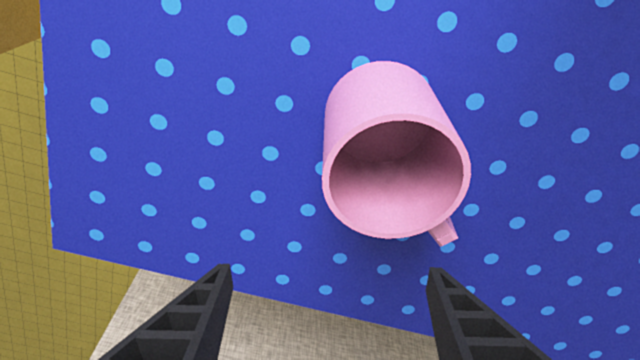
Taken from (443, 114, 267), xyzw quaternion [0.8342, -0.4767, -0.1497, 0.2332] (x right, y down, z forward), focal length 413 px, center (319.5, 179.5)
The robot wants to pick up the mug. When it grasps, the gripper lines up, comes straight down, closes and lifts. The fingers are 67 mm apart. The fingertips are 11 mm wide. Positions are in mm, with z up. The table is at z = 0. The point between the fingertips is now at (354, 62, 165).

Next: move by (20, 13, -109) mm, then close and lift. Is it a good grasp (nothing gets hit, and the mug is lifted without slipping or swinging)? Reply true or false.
false

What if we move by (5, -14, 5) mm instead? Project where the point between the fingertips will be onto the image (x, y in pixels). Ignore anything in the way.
(372, 293)

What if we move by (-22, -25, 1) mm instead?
(357, 339)

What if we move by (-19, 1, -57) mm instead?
(308, 213)

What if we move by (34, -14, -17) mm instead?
(414, 198)

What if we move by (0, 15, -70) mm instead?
(303, 158)

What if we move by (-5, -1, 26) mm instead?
(320, 354)

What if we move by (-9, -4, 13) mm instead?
(323, 328)

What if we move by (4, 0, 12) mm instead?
(334, 297)
